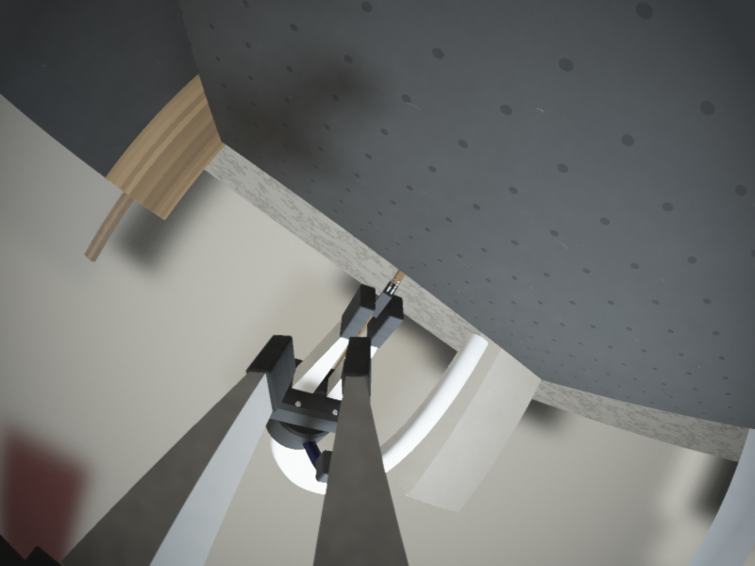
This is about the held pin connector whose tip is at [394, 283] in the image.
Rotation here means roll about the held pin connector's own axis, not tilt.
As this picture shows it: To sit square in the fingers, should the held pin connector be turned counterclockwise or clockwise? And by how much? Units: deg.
counterclockwise, 22 degrees

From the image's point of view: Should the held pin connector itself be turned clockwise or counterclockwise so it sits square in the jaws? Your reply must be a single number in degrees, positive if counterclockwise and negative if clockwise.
22
